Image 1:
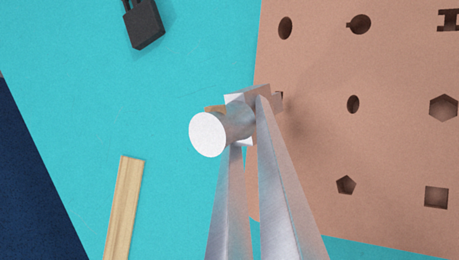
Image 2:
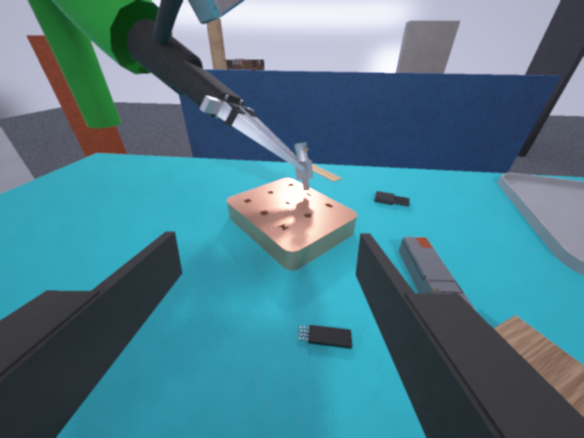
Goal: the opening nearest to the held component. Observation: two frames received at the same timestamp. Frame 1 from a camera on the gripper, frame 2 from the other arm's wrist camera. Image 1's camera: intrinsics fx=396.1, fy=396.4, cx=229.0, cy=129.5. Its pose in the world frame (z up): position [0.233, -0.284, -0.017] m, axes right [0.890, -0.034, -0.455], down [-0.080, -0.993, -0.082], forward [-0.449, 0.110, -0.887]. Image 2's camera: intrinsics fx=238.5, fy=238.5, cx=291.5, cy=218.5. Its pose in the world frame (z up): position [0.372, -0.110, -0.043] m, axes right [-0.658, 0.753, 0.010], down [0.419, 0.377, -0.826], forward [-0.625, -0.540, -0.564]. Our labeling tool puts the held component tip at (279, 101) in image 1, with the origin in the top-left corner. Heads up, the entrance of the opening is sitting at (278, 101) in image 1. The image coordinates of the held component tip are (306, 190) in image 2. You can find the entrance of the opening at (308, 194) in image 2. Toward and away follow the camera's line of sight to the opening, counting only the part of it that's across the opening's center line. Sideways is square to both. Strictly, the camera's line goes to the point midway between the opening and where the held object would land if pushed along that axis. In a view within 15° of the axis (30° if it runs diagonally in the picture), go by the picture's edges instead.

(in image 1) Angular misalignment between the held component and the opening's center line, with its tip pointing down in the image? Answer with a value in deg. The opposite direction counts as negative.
-20
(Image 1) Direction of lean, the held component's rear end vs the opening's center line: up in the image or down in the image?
down
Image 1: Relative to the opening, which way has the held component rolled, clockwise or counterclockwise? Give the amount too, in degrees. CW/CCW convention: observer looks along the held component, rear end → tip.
8° counterclockwise
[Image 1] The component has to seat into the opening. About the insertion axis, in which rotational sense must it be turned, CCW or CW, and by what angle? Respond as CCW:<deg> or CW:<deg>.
CW:8
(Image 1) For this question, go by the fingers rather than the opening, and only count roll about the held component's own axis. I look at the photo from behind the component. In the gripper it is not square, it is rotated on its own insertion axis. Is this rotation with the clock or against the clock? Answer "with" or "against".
with
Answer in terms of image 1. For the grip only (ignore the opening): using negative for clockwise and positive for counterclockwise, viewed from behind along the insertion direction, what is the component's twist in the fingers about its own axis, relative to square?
-29°
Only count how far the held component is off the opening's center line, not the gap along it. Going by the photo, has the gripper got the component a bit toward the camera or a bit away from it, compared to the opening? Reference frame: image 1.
A bit toward the camera, 3 mm.
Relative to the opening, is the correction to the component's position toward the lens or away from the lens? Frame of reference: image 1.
Away from the lens
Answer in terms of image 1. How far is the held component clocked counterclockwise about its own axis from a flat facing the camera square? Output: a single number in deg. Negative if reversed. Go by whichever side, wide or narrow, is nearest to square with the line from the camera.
-17
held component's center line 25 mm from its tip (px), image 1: (249, 115)
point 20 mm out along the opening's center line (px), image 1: (259, 93)
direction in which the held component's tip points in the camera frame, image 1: [0.53, -0.25, 0.81]
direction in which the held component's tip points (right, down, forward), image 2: [0.15, 0.95, 0.28]
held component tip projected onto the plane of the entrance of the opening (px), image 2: (306, 194)
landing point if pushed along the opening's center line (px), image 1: (283, 103)
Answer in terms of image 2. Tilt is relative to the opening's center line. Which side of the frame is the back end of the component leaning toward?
Left
